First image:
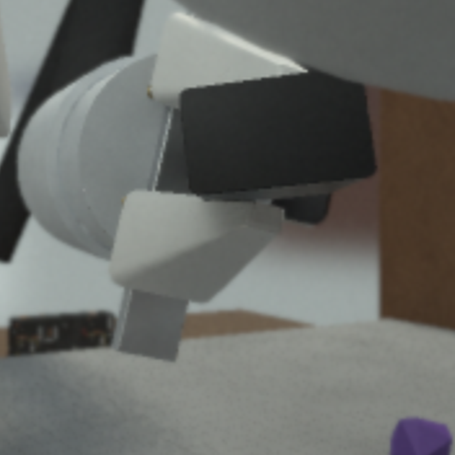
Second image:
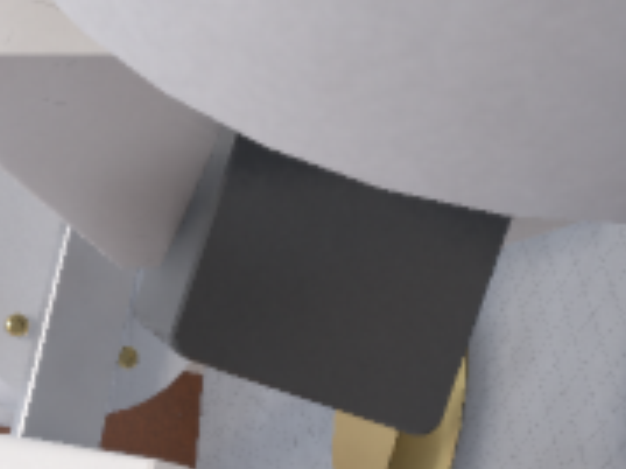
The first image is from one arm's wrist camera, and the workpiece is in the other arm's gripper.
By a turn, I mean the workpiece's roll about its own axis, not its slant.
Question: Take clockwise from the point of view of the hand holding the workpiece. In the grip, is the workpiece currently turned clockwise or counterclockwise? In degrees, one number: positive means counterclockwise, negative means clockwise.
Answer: -18.4
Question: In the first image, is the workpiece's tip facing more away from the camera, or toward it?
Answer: toward
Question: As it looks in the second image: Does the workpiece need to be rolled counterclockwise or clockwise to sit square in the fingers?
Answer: counterclockwise
